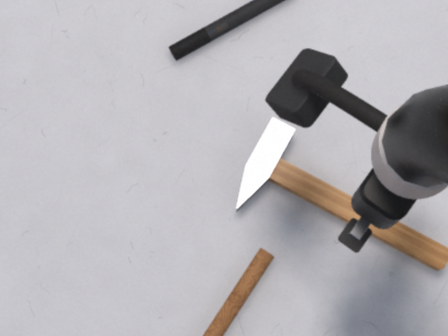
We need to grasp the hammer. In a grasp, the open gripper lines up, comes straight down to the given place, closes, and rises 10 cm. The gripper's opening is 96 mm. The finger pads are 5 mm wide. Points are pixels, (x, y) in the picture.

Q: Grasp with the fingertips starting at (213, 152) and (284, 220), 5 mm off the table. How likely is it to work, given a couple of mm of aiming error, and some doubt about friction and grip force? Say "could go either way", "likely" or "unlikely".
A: could go either way
